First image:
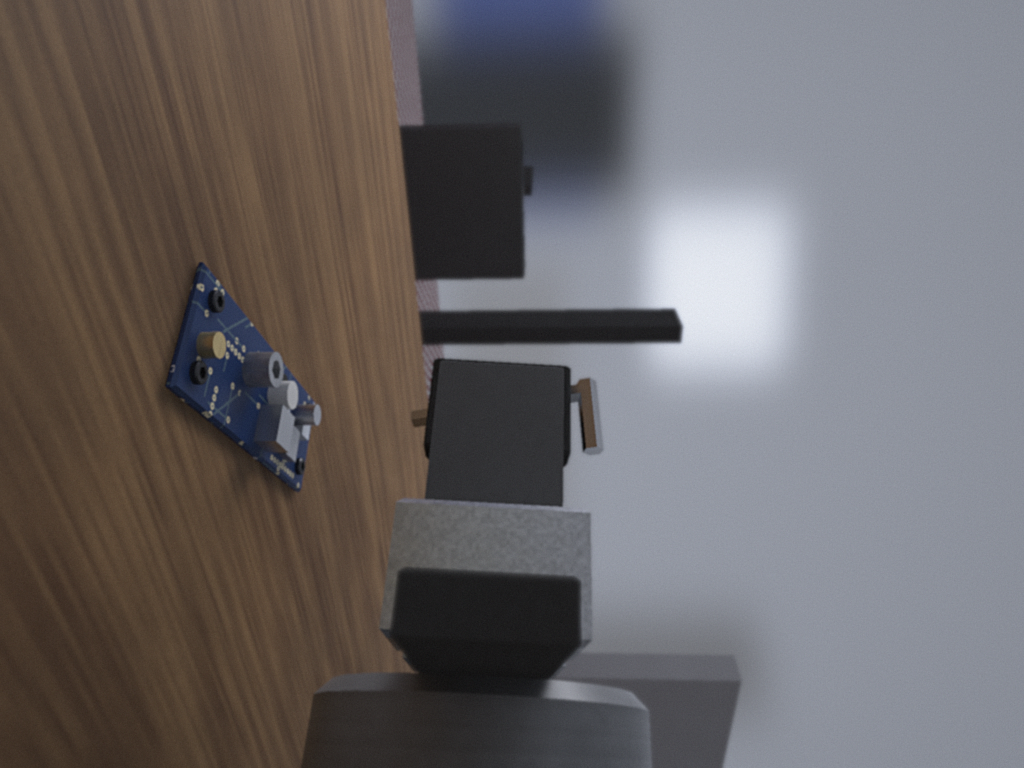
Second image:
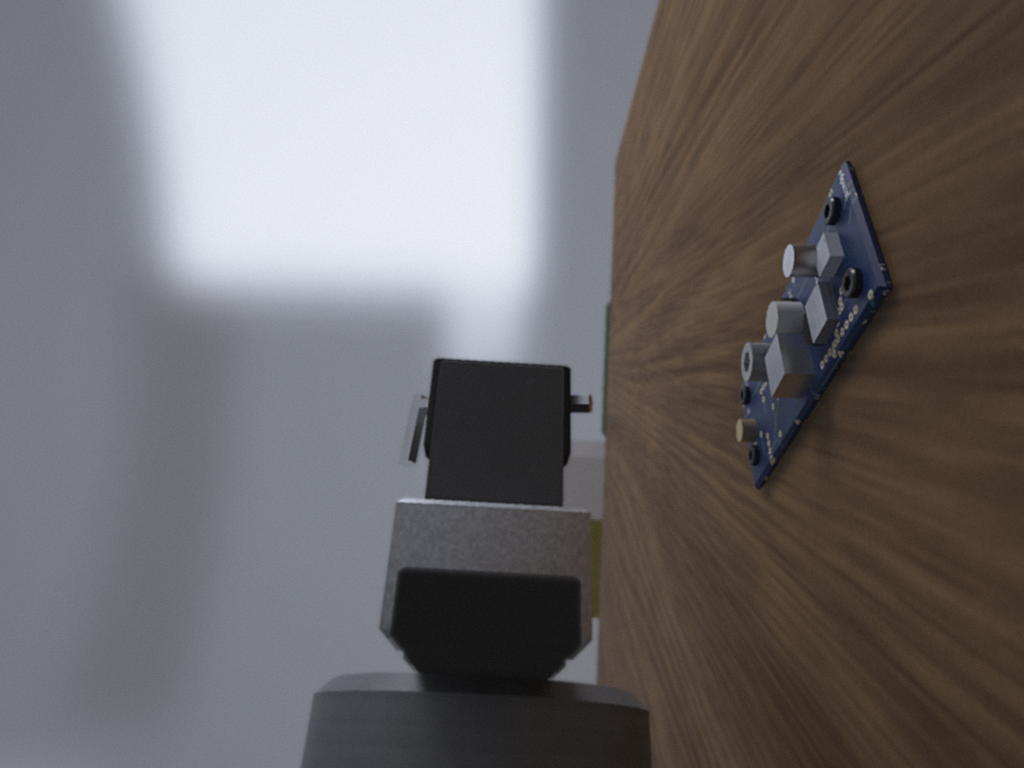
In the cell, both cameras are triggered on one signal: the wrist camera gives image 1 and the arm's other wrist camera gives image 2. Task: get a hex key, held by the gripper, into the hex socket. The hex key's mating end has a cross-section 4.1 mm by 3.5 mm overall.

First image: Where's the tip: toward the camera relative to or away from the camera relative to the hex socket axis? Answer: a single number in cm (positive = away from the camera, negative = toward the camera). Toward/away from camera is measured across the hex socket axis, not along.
-0.44
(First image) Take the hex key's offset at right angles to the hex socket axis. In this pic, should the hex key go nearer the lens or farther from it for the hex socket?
Farther
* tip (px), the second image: (591, 403)
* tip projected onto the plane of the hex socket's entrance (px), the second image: (755, 409)
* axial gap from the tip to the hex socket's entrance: 3.14 cm
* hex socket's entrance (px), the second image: (746, 361)
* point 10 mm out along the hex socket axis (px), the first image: (321, 369)
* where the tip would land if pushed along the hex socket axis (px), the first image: (268, 419)
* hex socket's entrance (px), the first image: (276, 369)
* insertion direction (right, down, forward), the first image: [-1.00, 0.00, 0.05]
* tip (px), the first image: (413, 419)
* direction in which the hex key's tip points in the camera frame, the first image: [-0.96, 0.16, 0.22]
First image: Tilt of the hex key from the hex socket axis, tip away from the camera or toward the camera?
away
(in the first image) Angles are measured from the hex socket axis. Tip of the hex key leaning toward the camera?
No
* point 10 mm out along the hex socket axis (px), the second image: (696, 360)
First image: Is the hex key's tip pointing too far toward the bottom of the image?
Yes
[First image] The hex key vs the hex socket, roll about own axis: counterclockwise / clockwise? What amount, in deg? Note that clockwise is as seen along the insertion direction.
clockwise, 4 degrees
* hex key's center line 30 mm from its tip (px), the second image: (449, 406)
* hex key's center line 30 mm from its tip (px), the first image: (552, 396)
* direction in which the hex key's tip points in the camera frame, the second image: [0.96, -0.03, -0.29]
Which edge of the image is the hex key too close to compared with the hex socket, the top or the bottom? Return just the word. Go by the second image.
bottom
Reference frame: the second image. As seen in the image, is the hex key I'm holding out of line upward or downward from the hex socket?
downward
